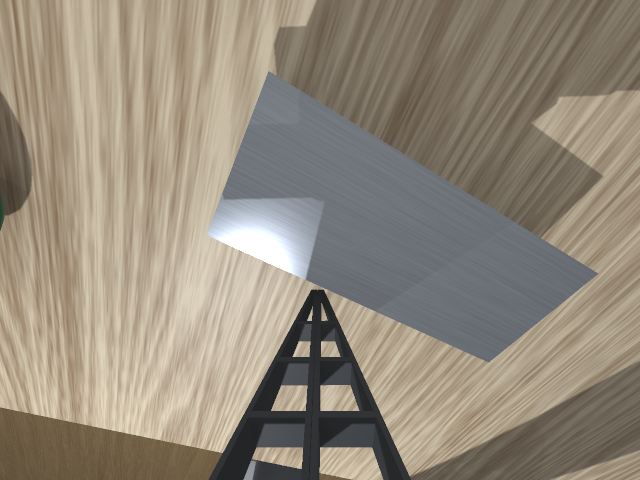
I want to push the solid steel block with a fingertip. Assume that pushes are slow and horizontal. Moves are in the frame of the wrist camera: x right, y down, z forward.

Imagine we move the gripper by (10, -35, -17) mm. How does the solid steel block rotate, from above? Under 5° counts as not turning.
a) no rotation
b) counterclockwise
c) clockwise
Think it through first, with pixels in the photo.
The push goes from (317, 295) to (339, 227).
In the photo, it goes mostly up.
The center of mass is at (395, 234). Projected to the push's height, it's at (393, 230).
The push's line passes left of the center of mass.
Pushing up, left of the center of mass, turns it clockwise.
Answer: c
